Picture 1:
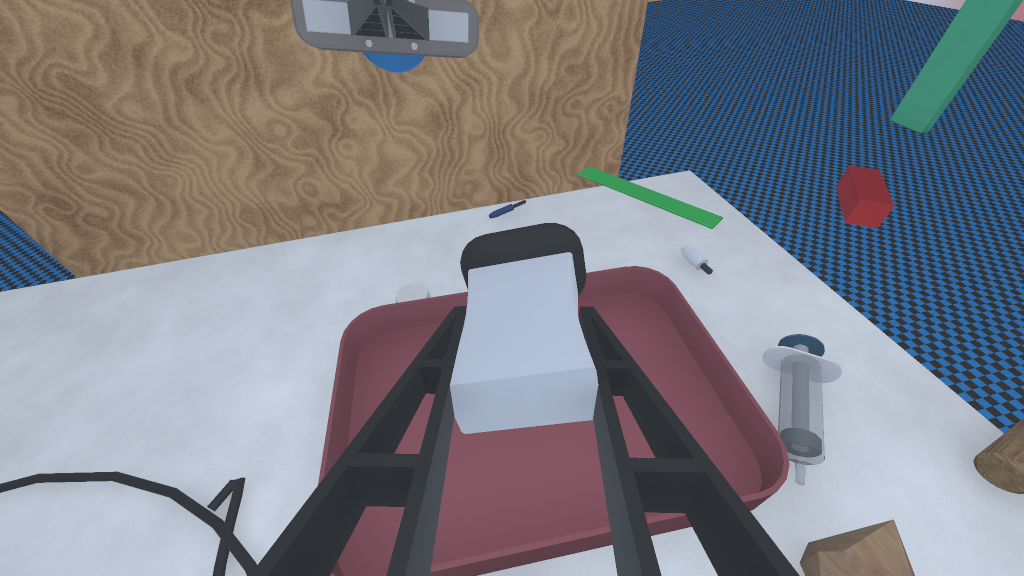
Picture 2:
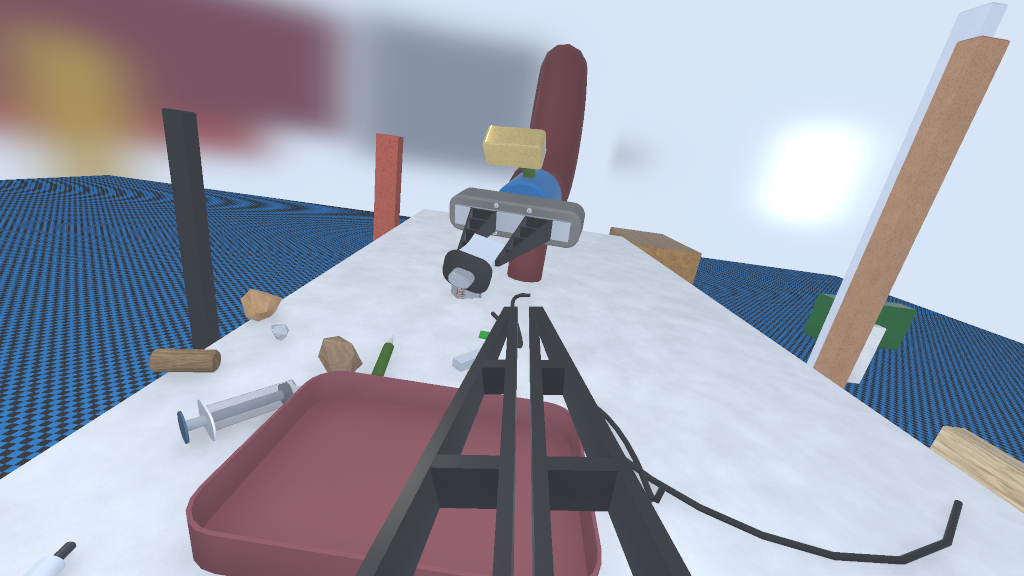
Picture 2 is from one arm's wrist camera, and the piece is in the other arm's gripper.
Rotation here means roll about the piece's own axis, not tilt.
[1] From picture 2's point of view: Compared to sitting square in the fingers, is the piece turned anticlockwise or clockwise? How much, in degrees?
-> 11 degrees clockwise
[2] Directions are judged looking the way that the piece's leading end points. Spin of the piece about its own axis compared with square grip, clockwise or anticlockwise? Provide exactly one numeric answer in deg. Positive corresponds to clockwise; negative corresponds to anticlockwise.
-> -11
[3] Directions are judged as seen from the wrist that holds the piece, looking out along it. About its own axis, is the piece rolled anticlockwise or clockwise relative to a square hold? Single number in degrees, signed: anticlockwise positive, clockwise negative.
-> 11
